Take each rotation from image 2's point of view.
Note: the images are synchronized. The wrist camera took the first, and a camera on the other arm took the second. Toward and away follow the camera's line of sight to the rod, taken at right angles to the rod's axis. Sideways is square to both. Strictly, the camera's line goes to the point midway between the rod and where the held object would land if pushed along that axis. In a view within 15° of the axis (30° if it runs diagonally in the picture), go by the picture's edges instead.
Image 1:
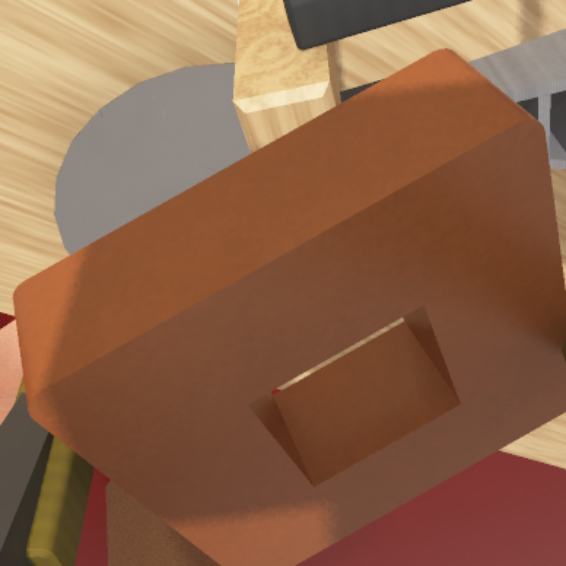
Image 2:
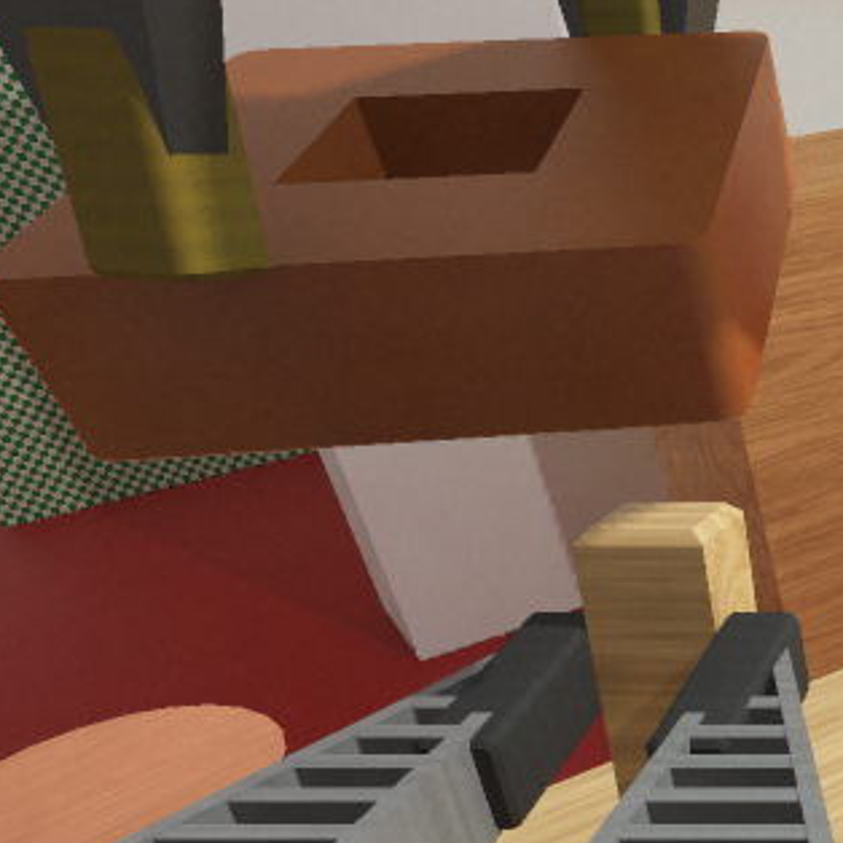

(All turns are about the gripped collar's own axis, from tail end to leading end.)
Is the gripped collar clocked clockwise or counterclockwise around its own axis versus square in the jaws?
Counterclockwise
